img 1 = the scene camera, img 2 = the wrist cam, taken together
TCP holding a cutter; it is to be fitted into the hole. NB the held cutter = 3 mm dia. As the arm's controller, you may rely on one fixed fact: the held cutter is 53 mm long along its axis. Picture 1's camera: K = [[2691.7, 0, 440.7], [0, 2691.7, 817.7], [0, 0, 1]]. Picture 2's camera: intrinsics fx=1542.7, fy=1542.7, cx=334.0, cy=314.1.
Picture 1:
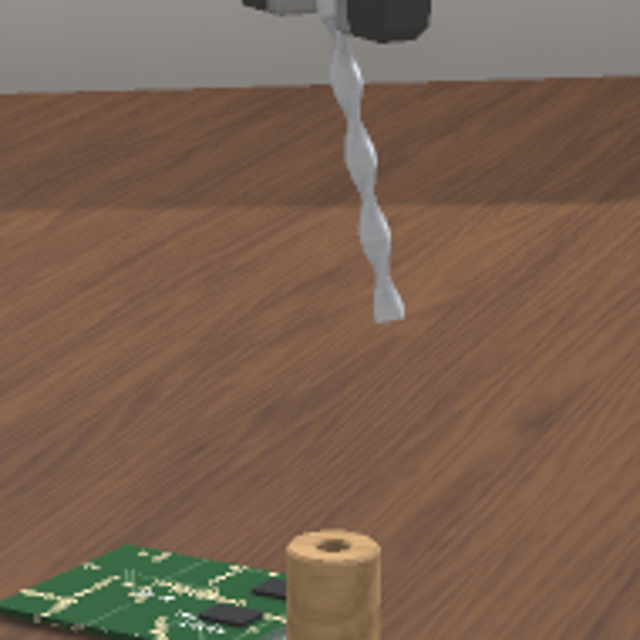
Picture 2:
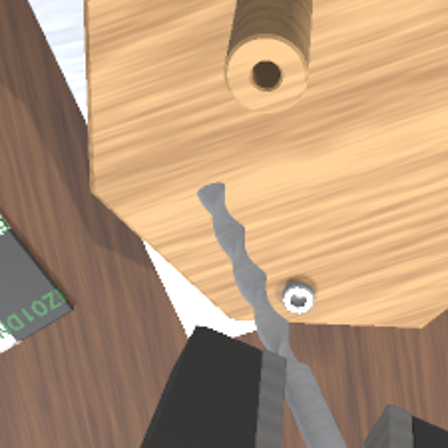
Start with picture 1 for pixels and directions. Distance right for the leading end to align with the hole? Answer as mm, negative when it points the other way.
-5.6

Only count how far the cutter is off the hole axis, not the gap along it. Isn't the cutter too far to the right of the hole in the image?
Yes

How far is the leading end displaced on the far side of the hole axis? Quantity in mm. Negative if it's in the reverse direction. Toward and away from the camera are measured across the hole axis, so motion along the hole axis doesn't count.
0.5

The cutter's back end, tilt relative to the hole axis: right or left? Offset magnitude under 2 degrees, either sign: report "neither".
Left

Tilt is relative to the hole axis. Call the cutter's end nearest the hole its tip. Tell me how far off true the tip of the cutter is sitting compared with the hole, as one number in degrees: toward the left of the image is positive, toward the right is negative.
-11°

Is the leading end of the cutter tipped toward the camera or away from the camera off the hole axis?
Toward

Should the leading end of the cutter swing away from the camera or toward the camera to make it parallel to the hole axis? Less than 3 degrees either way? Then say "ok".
Away
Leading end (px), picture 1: x=390, y=320
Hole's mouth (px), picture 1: x=333, y=545
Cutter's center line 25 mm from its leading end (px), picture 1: x=343, y=62
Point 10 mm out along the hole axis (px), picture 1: x=333, y=450
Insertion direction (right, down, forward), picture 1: [-0.02, 0.90, 0.43]
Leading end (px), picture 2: x=210, y=189
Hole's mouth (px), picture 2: x=266, y=75
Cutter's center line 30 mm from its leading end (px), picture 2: x=296, y=380
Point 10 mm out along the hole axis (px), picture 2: x=261, y=109
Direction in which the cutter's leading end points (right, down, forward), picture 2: [-0.31, -0.61, 0.73]
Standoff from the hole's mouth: 23.1 mm
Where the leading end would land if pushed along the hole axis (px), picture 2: x=226, y=101
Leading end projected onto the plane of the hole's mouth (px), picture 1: x=388, y=544
